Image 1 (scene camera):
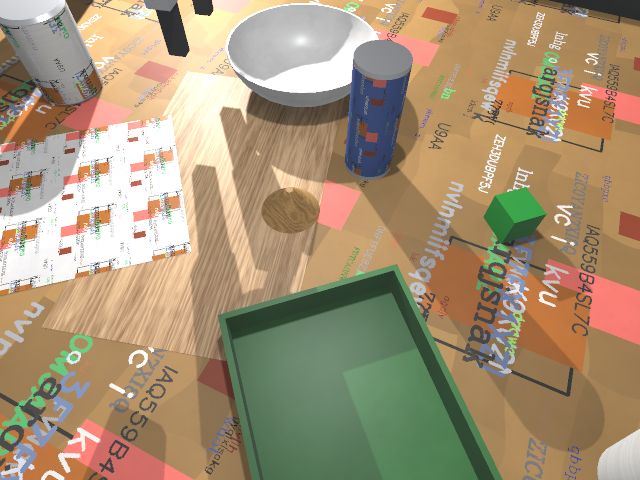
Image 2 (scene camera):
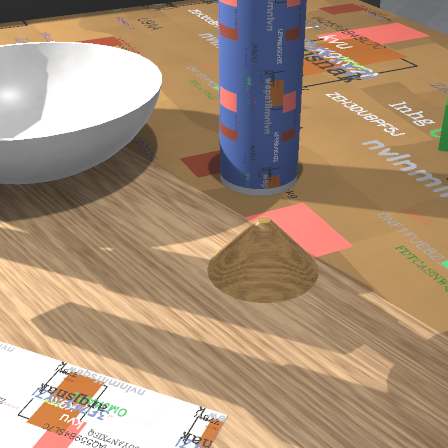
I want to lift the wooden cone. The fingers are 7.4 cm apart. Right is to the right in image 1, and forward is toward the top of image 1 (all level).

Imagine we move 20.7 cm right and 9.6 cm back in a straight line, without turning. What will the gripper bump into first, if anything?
The can
